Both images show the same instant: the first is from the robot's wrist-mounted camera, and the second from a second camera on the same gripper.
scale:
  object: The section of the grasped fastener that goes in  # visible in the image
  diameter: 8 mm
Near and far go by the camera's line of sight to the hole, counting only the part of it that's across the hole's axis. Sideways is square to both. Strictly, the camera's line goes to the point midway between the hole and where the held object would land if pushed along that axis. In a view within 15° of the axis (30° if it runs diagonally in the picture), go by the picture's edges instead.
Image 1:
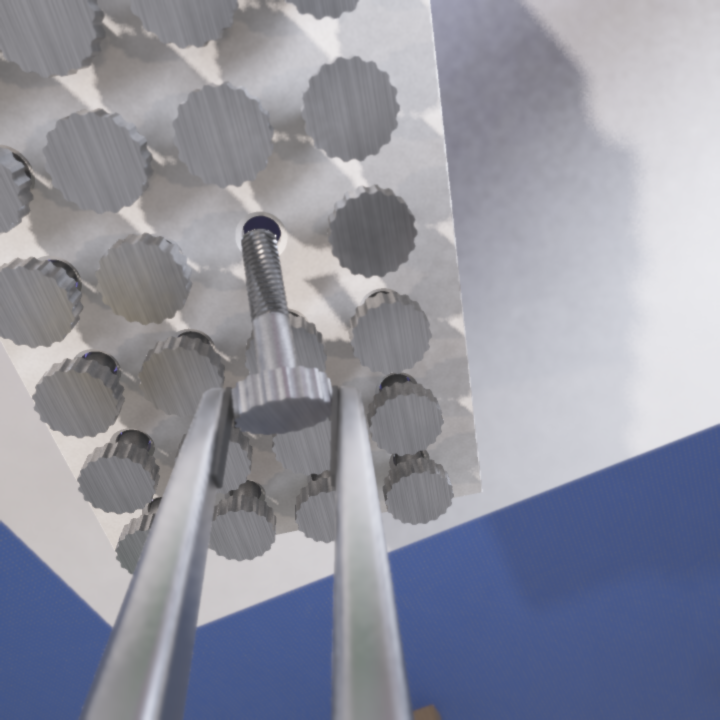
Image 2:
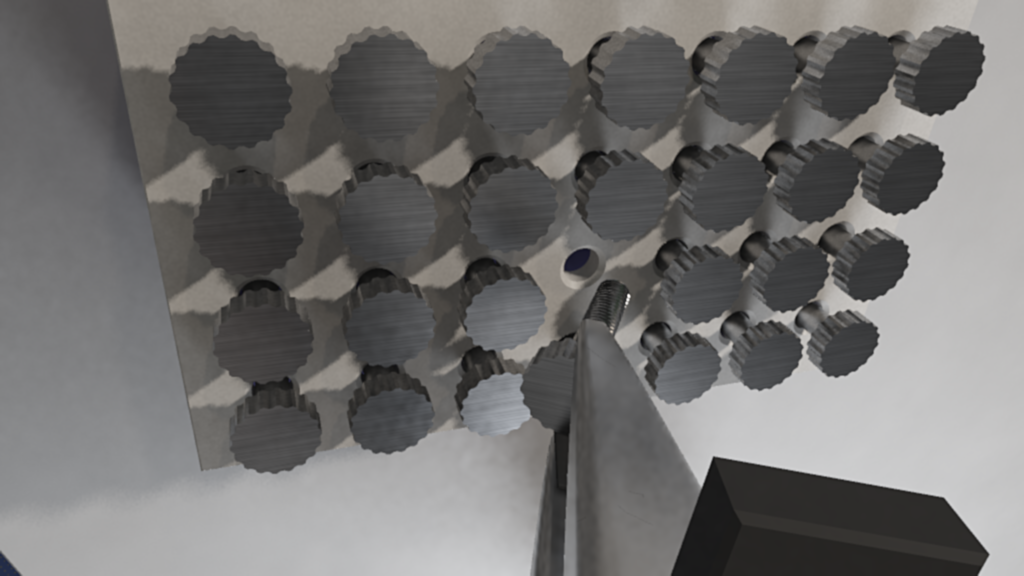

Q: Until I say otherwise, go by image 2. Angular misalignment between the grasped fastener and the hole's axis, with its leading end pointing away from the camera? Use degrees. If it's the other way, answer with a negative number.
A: 24.8

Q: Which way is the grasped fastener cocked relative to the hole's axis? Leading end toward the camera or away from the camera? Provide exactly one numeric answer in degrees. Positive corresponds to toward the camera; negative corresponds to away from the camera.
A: -24.8

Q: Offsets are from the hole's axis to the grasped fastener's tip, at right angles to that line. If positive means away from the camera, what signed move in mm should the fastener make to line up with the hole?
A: -2.4 mm

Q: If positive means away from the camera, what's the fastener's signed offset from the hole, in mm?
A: +2.4 mm

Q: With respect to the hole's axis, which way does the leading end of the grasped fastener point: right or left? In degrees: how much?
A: 27.6 degrees right

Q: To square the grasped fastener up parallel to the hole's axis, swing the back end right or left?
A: Right
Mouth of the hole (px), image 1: (261, 237)
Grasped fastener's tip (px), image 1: (258, 239)
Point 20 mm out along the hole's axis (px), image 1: (256, 265)
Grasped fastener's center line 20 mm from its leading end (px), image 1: (270, 318)
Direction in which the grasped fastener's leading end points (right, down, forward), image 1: [-0.19, -0.89, 0.41]
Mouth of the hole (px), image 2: (583, 267)
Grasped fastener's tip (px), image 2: (613, 292)
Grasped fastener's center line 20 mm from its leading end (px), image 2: (594, 337)
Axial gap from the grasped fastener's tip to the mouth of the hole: 11.7 mm
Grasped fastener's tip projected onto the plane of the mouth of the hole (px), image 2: (593, 268)
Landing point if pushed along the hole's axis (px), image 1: (260, 224)
